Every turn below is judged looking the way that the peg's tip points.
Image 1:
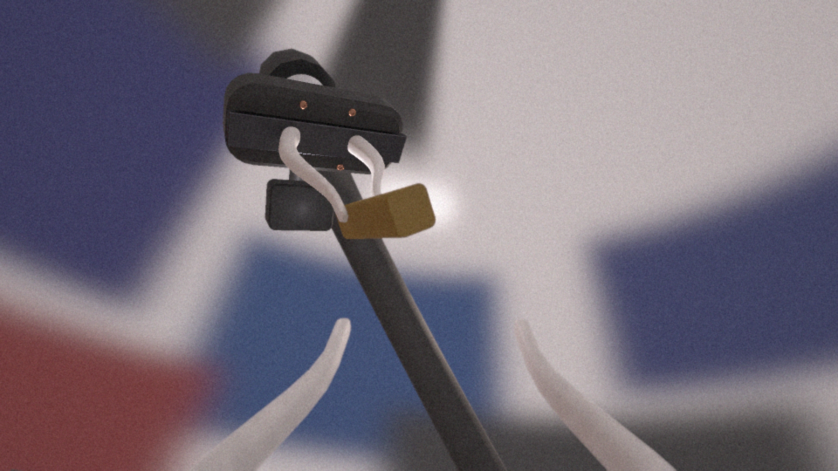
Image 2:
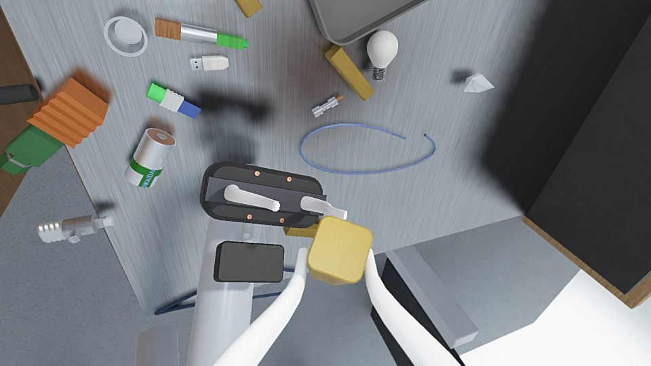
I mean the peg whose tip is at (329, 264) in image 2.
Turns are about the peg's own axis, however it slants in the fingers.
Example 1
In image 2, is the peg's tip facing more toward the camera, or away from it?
Away
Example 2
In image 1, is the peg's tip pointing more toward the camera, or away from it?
Toward
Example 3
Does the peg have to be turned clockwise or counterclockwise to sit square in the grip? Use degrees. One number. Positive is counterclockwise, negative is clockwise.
19
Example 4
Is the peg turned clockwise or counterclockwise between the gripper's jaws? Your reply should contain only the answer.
Clockwise
